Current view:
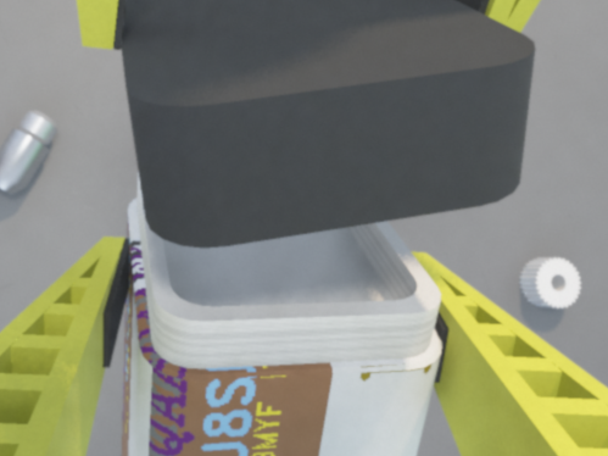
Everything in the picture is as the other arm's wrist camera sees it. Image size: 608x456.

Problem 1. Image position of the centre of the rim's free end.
(269, 221)
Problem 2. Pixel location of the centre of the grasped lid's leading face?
(292, 128)
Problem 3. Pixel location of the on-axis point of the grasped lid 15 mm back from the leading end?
(288, 33)
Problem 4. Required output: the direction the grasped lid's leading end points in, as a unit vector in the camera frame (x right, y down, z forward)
[0.08, 0.89, 0.44]
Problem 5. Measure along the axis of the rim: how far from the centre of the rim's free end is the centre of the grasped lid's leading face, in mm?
21 mm
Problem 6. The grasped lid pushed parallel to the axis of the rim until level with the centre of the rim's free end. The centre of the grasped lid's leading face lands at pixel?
(278, 245)
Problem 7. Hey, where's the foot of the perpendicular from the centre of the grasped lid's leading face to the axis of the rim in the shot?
(282, 110)
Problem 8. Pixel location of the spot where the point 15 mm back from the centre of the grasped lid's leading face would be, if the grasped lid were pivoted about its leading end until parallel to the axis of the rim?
(304, 31)
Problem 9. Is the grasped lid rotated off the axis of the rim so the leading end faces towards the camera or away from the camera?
away
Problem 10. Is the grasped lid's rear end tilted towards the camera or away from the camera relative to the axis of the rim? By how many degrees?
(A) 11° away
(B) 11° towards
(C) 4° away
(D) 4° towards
D
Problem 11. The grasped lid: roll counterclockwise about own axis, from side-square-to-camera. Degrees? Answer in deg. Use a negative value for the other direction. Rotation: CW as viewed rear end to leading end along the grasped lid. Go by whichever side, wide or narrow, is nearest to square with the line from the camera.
+13
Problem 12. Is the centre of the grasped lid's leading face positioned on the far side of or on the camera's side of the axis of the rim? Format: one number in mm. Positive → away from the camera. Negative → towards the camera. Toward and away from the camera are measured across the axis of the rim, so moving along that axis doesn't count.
-8
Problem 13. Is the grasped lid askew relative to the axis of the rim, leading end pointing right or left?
right
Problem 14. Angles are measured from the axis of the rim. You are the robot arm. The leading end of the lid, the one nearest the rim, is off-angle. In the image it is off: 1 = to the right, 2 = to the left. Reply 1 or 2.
1
